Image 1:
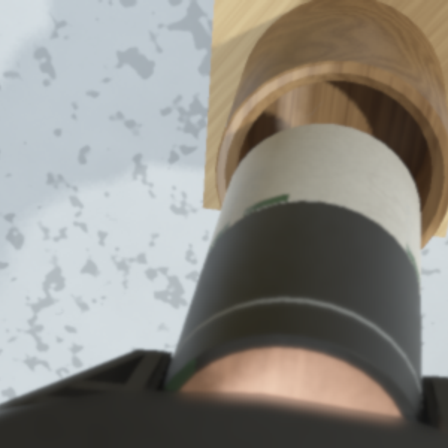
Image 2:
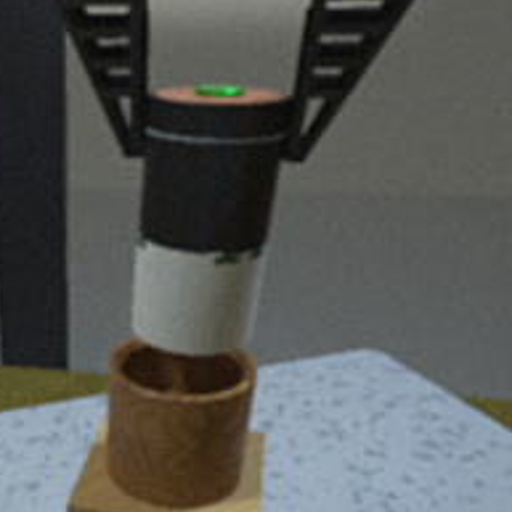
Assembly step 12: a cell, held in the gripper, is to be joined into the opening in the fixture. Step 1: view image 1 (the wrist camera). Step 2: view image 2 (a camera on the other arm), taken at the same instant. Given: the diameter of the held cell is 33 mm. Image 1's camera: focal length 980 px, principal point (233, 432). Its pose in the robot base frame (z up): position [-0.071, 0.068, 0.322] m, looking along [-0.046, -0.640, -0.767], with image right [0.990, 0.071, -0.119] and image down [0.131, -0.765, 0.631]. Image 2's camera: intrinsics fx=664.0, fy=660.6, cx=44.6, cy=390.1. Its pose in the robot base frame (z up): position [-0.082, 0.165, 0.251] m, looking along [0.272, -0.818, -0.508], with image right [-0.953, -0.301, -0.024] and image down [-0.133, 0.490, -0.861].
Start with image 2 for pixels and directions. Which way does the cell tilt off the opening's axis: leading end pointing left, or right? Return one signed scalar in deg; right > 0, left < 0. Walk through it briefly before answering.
Leading end at (190, 329)
50 mm back along its center line: (212, 143)
If it were straight, that would be at (208, 143)
The difference has a component of 4.4 px right
At about 4.22 px/mm, that's 4.4 / 4.22 = 1.0 mm
Its back end leans asin(1.0 / 50) = 1° that way, so its leading end points left
Answer: -1
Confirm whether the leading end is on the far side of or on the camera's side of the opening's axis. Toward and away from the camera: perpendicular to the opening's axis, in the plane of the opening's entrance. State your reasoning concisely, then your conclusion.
Image 2: leading end at (190, 329), opening at (182, 362)
Image 1: leading end at (321, 217), opening at (333, 182)
Let g be the gap along the axis, d the offset away from image 2's camera, and s the offset to the right in image 2
s ≈ 1.5 mm
In image 2 it looks 9.5 mm out along the axis: 0.89 g + 0.47 d = 9.5
In image 1 it looks 5.8 mm out along the axis: 0.42 g + 0.91 d + 0.03 s = 5.8
Solving: g = 9.7 mm, d = 1.8 mm
Answer: Far side
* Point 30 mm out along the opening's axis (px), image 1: (324, 268)
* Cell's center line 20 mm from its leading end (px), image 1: (311, 277)
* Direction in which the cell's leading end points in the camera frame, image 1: [0.14, -0.63, 0.76]
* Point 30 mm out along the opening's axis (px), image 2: (191, 262)
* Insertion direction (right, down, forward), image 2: [0.02, 0.86, 0.51]
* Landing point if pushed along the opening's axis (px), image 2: (187, 359)
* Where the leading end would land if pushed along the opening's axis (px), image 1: (323, 191)
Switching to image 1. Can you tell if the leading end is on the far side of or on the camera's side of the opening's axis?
Far side
